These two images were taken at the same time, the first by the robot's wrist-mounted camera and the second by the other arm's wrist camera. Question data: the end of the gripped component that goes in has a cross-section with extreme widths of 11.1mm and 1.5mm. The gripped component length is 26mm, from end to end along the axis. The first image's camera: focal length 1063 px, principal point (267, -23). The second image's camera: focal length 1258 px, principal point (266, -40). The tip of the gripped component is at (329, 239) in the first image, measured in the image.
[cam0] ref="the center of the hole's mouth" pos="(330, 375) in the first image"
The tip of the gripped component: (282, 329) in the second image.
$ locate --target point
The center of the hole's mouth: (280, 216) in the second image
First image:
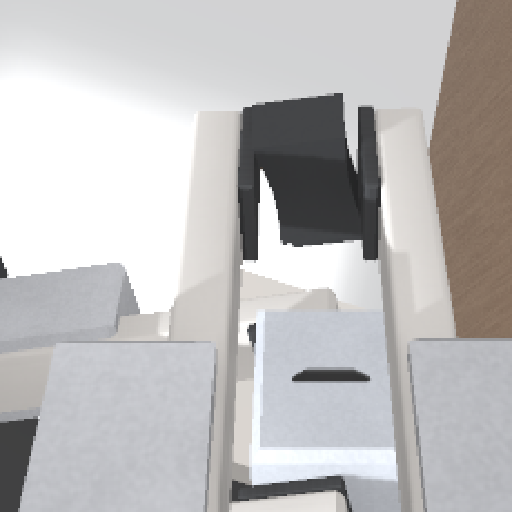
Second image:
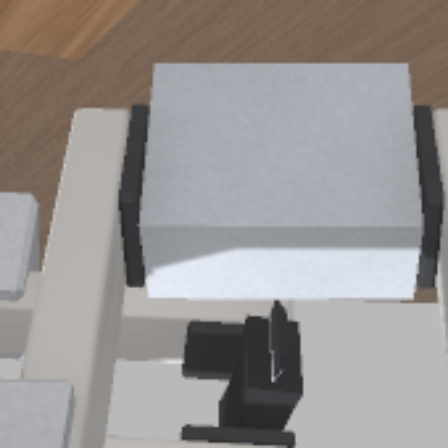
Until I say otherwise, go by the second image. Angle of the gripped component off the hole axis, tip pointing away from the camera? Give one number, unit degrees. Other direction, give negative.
9.9

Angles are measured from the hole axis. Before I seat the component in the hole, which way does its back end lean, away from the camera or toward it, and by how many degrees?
Toward the camera, by 9.9 degrees.

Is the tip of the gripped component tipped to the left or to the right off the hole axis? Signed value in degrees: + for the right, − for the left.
12.8

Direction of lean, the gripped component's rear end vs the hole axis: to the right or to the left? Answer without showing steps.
left

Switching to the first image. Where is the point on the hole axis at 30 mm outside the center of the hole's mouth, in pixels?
(330, 224)

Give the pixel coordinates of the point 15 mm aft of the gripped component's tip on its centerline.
(311, 173)

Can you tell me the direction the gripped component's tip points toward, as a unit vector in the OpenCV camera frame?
[0.20, 0.75, 0.63]

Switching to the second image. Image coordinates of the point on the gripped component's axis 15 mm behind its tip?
(259, 396)

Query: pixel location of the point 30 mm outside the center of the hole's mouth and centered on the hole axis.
(280, 340)

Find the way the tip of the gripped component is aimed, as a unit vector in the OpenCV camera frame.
[0.22, -0.80, -0.55]

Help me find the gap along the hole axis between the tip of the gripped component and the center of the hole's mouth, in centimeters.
2.69

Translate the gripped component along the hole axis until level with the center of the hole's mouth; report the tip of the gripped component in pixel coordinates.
(282, 216)

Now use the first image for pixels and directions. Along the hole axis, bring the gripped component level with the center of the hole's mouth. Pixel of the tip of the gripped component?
(330, 373)

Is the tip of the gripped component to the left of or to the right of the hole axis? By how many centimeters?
0.00 cm

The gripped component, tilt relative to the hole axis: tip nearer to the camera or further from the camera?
further
